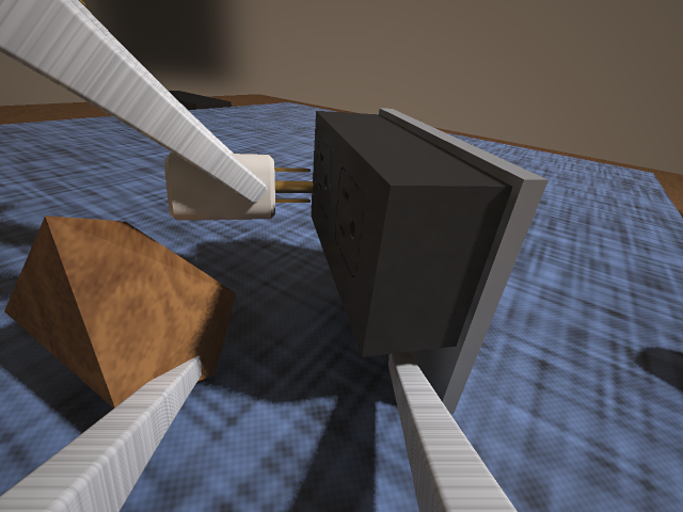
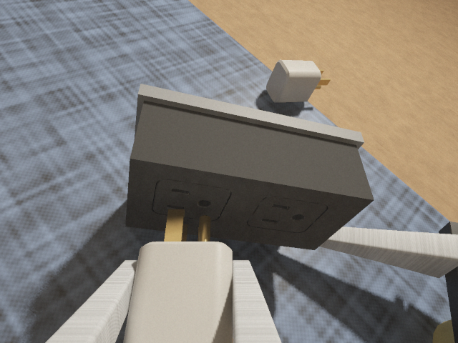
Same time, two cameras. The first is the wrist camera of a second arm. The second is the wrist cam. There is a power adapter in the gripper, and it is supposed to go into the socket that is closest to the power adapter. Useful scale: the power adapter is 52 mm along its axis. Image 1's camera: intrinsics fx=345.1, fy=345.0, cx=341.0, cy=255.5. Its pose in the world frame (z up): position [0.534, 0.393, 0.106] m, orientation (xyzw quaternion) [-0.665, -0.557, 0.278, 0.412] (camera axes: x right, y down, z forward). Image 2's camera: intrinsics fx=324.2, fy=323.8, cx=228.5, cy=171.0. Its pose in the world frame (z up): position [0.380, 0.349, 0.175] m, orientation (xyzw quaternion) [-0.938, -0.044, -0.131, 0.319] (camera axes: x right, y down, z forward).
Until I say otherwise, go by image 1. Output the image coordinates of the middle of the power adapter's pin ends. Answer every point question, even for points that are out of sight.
(311, 186)
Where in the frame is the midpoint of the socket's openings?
(323, 176)
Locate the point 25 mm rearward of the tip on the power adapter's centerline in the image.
(249, 185)
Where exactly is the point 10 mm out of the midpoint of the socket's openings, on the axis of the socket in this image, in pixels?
(299, 176)
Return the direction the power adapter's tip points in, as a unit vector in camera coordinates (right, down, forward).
[0.97, -0.04, 0.24]
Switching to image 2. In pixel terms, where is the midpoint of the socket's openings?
(190, 202)
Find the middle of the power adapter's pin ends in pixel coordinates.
(190, 217)
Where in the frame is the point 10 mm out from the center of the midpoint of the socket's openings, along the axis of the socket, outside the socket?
(188, 223)
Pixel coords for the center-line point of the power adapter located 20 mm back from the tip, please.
(187, 264)
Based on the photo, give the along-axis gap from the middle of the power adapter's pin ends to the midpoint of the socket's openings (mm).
5.0 mm
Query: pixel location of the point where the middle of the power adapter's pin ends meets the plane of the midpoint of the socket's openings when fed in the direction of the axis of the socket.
(191, 206)
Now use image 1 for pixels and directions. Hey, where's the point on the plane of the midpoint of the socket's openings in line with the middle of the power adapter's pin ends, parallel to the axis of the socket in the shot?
(323, 186)
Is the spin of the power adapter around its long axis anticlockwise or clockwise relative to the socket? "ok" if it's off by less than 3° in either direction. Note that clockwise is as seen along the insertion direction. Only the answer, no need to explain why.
anticlockwise
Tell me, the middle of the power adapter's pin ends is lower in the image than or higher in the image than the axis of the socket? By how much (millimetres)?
lower, 3.9 mm
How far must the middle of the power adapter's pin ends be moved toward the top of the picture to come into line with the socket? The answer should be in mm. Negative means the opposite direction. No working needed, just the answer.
3.9
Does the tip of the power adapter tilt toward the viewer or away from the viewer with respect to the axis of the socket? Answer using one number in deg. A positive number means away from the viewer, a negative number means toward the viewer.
0
